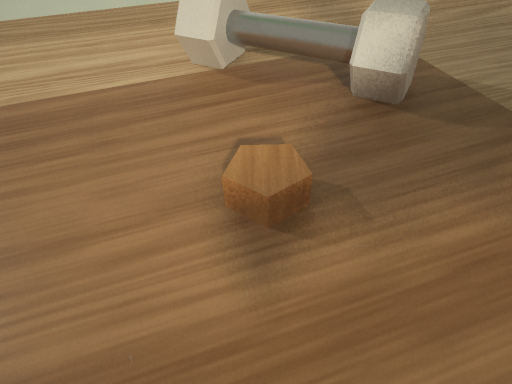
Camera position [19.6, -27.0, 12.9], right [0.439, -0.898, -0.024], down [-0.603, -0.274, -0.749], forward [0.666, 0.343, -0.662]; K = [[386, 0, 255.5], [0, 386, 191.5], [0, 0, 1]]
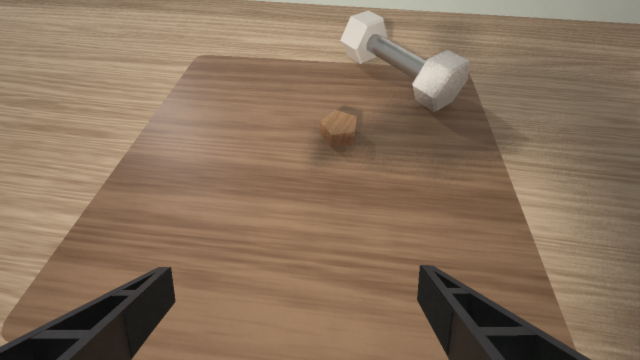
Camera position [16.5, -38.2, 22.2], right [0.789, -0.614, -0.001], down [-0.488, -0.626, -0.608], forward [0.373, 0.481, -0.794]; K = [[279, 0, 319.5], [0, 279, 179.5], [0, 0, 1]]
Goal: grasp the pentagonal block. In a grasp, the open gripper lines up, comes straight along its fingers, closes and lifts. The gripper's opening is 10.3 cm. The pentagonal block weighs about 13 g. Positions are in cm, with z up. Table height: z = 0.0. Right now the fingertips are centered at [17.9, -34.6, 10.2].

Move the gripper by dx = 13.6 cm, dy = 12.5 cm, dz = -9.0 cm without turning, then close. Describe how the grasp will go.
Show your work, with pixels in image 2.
Open fingertips: [291, 137] and [387, 137]
Their height above the table: 1.2 cm
Way in: clear.
The fingers overlap it by 0.8 cm from their tips.
Width at the pads: 2.9 cm
Once gripped, the pads press on it about 20° from head-on.
Weight: about 13 g
Center of mass: [339, 129]
The pads can hold that.
Answer: It's held firmly, and lifts cleanly.
